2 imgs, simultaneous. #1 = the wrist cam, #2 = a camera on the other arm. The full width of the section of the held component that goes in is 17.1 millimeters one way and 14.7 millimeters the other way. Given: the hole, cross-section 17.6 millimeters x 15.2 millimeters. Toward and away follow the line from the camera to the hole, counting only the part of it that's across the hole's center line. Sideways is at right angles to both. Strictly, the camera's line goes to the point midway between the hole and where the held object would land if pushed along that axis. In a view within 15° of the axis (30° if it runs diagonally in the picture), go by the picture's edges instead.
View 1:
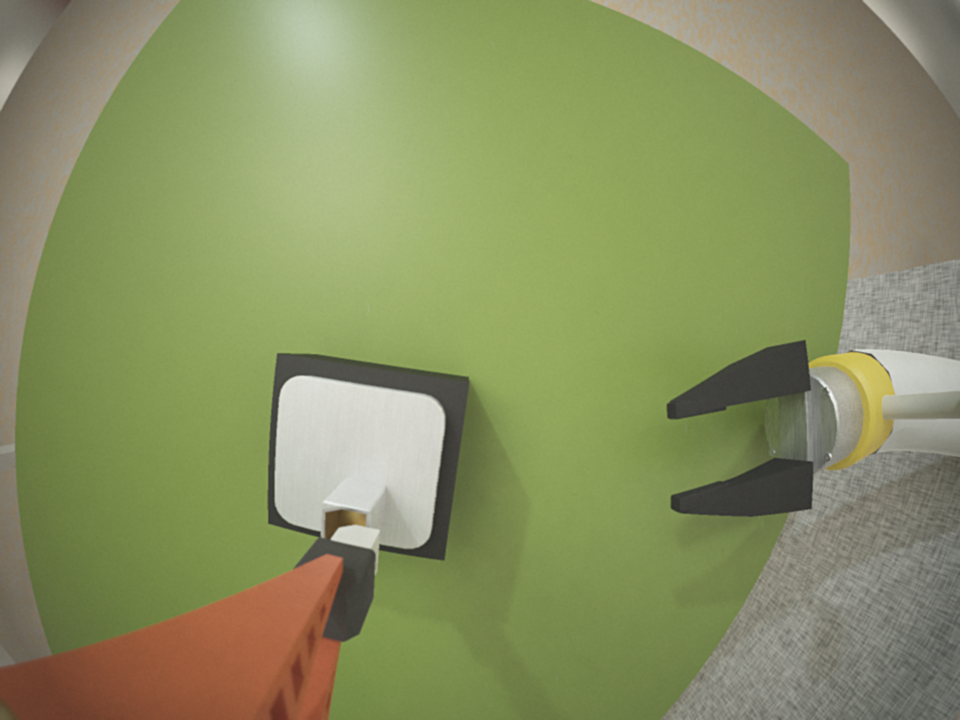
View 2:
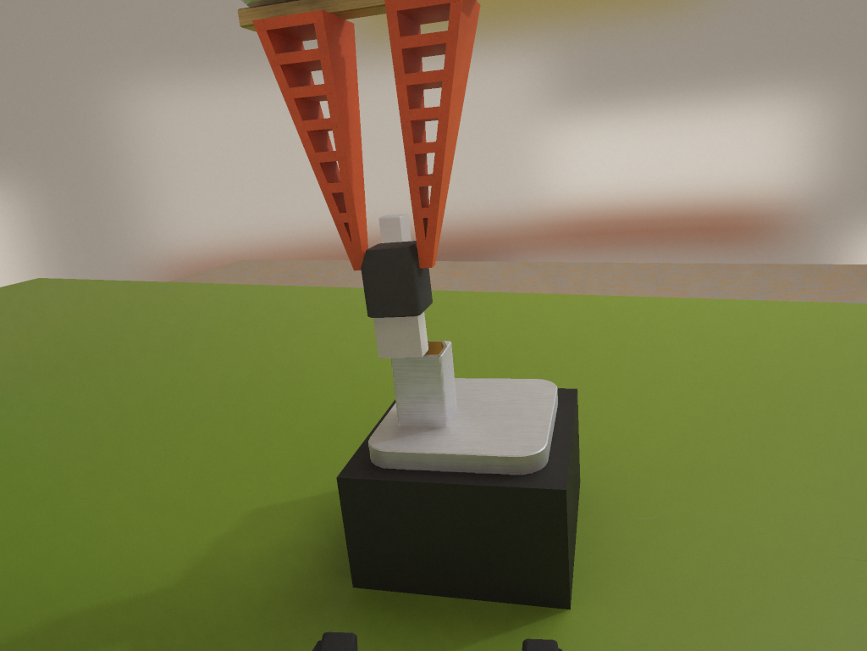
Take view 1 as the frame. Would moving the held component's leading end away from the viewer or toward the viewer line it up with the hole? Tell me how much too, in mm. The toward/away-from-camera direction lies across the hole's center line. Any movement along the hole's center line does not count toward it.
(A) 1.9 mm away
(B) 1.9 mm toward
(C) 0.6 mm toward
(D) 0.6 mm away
B
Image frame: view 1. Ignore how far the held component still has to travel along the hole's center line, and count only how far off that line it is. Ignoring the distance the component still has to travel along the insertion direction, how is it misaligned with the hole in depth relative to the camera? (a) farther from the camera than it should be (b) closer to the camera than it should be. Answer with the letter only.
a
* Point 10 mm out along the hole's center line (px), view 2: (418, 323)
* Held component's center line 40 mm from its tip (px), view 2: (393, 248)
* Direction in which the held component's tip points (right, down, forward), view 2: [0.11, 0.96, 0.27]
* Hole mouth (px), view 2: (421, 348)
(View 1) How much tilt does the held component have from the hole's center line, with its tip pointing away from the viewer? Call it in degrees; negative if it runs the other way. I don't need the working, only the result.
-1.5
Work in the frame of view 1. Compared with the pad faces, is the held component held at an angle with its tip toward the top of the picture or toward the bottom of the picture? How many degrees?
Up, 1.3 deg
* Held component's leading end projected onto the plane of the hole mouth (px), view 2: (406, 352)
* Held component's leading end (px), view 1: (358, 546)
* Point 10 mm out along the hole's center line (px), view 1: (336, 544)
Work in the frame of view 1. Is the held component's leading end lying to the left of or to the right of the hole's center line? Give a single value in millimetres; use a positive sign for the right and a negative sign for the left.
+6.8
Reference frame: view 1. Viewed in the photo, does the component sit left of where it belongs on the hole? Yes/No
No
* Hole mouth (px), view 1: (344, 531)
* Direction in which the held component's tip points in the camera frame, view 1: [-0.02, -0.03, 1.00]
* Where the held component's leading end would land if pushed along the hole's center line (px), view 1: (358, 546)
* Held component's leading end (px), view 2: (406, 351)
